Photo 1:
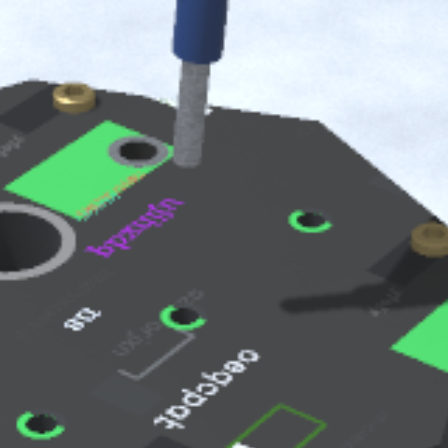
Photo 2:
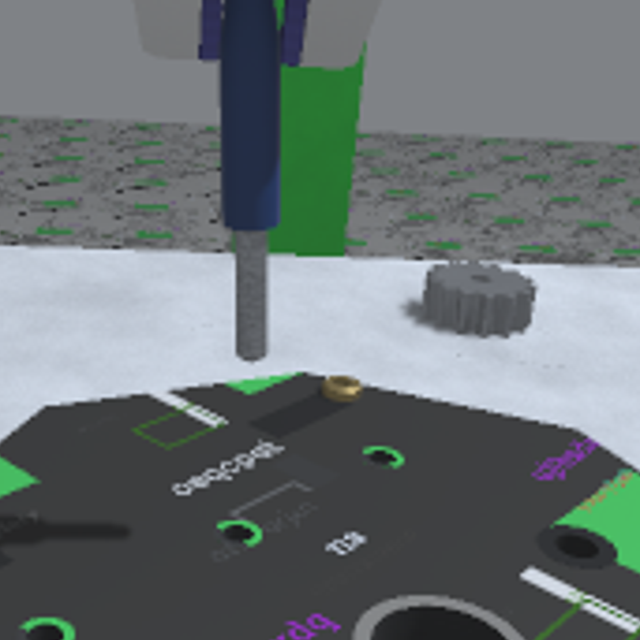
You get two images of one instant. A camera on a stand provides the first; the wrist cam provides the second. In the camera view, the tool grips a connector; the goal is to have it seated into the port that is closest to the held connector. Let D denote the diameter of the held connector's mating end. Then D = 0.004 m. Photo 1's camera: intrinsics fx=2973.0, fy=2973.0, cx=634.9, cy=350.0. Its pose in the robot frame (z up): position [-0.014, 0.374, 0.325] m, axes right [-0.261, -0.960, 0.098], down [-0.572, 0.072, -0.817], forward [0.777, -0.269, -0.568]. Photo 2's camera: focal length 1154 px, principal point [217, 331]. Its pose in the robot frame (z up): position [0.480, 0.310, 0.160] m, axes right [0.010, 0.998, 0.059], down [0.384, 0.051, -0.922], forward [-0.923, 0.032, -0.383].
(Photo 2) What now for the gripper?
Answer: Swing the connector's top 4 degrees right, pivoting on its bottom. Then guide it straight in.
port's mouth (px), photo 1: [183, 316]
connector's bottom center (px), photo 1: [185, 163]
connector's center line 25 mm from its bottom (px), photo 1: [201, 7]
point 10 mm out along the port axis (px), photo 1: [184, 259]
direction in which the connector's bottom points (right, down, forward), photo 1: [-0.17, 0.82, 0.54]
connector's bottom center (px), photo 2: [251, 357]
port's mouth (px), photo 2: [237, 533]
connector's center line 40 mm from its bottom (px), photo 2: [249, 37]
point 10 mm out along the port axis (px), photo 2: [242, 469]
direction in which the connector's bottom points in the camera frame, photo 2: [0.02, 0.92, 0.39]
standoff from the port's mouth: 26.4 mm
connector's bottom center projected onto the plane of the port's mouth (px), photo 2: [238, 534]
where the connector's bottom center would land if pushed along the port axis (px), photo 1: [183, 316]

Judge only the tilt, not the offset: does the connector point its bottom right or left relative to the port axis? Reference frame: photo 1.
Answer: left

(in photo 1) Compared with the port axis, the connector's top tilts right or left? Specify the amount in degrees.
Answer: right, 4 degrees
